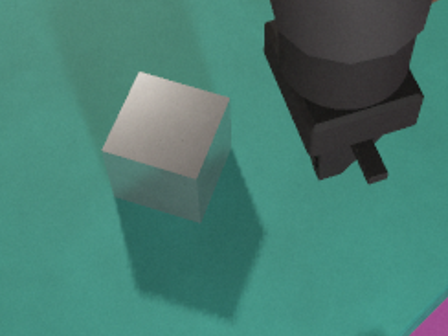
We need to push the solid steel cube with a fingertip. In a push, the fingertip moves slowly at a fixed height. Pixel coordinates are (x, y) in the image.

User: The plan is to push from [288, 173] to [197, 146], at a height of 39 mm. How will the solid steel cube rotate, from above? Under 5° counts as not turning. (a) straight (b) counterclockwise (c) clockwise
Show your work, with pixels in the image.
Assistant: In the image, it goes mostly left.
The center of mass is at [170, 148]. Projected to the push's height, it's at [169, 139].
The push's line passes through the center of mass.
Pushing left, through the center of mass, slides it with almost no turn.
Answer: a
